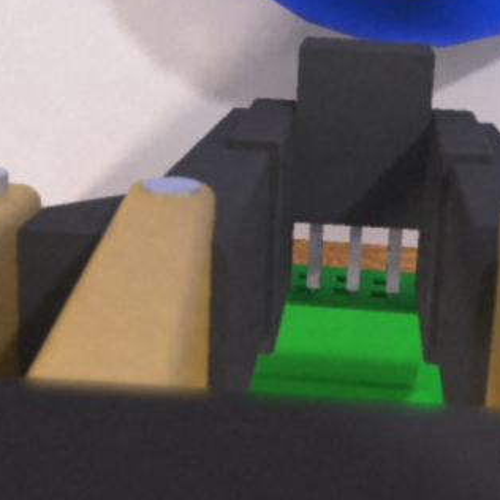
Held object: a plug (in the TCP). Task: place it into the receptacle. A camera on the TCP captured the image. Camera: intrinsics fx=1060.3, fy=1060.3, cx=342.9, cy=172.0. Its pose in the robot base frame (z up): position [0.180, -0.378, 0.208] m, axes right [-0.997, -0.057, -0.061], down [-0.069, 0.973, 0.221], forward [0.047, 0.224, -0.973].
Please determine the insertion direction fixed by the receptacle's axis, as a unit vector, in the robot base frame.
[0.00, 1.00, 0.00]
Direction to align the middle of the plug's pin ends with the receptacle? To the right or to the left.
left
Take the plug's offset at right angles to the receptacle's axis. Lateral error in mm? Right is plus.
1 mm
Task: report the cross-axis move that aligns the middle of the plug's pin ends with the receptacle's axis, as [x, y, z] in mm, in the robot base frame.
[1.5, 0.0, -4.5]
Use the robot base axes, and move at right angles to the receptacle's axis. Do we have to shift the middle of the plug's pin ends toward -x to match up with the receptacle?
no
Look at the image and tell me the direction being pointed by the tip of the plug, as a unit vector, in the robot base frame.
[0.00, 1.00, 0.00]
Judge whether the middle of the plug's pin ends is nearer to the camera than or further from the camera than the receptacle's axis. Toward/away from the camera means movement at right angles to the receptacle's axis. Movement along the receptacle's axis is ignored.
nearer
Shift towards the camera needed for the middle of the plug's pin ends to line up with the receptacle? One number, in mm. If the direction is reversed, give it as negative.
-5
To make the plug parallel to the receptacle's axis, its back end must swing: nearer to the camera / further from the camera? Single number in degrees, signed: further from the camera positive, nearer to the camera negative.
0
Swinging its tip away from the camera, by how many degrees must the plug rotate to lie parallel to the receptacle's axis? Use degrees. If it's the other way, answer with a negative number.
0
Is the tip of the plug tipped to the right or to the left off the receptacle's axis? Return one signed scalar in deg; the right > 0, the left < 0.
0
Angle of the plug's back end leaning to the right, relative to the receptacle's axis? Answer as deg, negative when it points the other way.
0
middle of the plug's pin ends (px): (353, 281)
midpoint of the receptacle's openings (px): (342, 285)
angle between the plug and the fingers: 90°
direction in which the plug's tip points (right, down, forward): [-0.06, 0.97, 0.22]
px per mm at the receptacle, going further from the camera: 2.4
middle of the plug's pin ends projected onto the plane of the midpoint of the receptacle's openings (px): (352, 297)
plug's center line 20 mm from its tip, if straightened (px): (362, 130)
